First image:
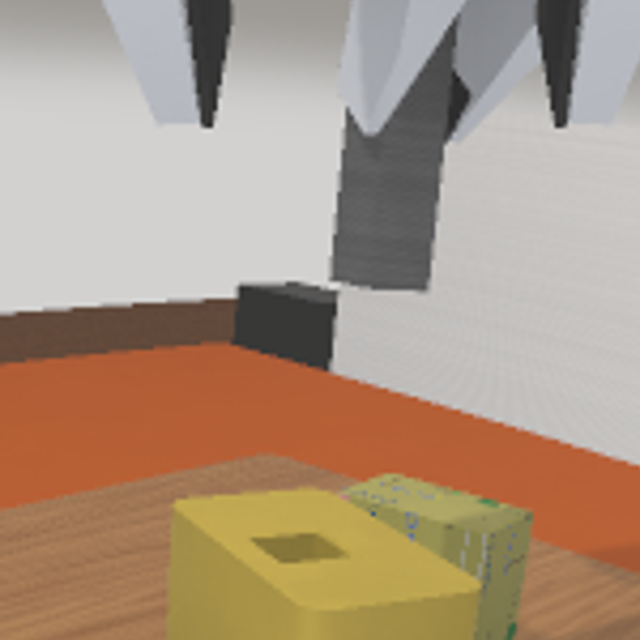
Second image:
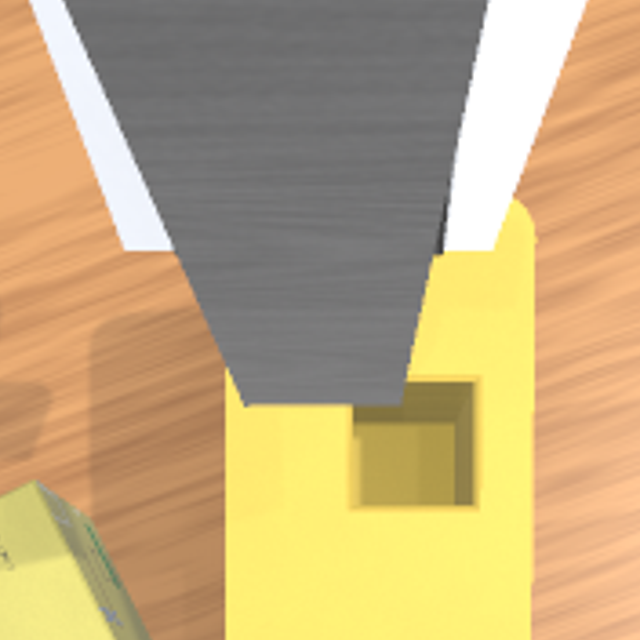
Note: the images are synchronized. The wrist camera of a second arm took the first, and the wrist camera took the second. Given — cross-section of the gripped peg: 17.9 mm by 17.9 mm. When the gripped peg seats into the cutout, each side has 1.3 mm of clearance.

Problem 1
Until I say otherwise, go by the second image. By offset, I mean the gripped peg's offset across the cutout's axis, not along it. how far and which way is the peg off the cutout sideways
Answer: 15.0 mm left

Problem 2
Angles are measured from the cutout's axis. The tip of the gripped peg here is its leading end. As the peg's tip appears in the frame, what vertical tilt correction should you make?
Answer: Tip tilted down

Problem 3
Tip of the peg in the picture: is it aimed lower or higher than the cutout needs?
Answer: higher
